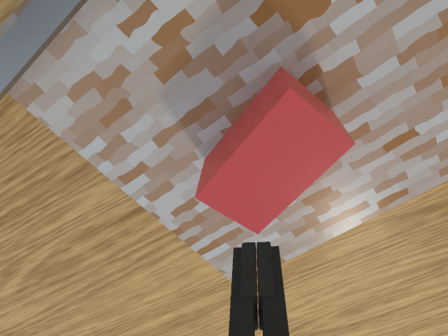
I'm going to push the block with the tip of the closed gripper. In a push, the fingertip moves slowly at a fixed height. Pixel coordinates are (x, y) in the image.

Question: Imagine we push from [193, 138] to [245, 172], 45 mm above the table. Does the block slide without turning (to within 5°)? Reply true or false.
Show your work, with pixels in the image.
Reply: In the image, it goes mostly right.
The center of mass is at [269, 152]. Projected to the push's height, it's at [270, 162].
The push's line passes below the center of mass.
Pushing right, below the center of mass, turns it counterclockwise.
Answer: false
